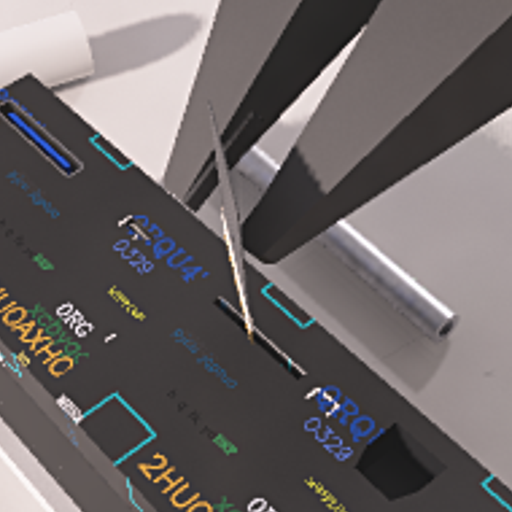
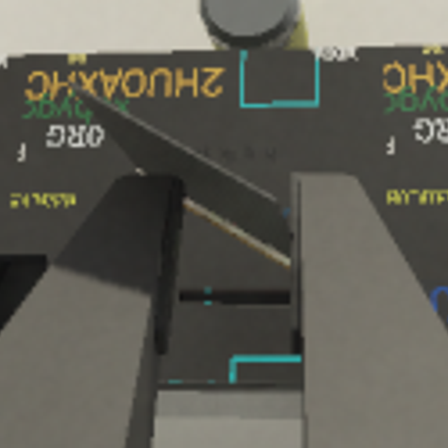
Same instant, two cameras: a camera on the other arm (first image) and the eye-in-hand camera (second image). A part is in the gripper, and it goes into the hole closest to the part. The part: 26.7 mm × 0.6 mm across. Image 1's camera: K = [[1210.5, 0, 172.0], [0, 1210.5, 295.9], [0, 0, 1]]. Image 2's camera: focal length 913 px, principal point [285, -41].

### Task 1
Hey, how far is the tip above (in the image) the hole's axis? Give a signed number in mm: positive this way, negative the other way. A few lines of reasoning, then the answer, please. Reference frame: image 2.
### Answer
Tip at [229, 231], hole at [263, 297]
Gap along the axis ≈ 24.2 mm
Pushed straight in, it lands at [251, 257]
Its miss has a component of 39.6 px toward the top of the picture
Scale that way ≈ 6.42 px/mm
Offset = 39.6 / 6.42 = 6.2 mm
So: 6.2
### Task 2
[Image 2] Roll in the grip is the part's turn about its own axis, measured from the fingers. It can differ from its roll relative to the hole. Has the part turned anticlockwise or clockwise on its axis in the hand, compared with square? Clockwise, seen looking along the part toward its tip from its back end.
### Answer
Clockwise
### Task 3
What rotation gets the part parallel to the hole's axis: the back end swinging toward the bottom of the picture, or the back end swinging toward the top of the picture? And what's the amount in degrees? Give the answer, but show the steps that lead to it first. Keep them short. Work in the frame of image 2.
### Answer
Tip at [229, 231]
30 mm back along its center line: [187, 167]
If it were straight, that would be at [189, 184]
The difference has a component of 16.3 px toward the top of the picture
At about 8.88 px/mm, that's 16.3 / 8.88 = 1.8 mm
Its back end leans asin(1.8 / 30) = 3° that way, so its tip points toward the bottom of the picture
So: Down, 3 degrees
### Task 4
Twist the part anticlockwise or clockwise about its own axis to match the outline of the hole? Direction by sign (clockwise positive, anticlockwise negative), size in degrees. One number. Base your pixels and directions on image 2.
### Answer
-30
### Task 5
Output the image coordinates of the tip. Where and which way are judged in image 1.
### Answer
[239, 288]
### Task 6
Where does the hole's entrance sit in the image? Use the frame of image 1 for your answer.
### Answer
[257, 337]
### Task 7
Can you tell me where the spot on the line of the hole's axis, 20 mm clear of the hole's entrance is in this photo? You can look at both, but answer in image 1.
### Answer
[255, 279]
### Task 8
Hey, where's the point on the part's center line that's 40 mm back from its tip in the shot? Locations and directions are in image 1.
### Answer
[223, 154]
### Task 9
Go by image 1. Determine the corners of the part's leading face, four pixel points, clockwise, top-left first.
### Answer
[225, 239], [228, 238], [253, 341], [250, 341]
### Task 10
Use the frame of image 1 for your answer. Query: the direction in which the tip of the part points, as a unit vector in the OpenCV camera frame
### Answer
[0.11, 0.57, 0.81]
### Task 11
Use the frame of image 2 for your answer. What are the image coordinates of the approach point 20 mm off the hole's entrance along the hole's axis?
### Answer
[246, 281]
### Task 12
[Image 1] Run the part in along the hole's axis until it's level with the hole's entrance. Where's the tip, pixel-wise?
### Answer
[242, 358]
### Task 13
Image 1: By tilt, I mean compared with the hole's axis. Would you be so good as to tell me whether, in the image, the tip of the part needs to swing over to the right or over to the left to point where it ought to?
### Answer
It needs to swing 2° over to the left.
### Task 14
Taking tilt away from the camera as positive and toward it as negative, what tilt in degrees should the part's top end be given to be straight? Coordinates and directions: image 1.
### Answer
+3°
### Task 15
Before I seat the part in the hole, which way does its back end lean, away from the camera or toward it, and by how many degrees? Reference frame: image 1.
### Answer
Toward the camera, by 3 degrees.
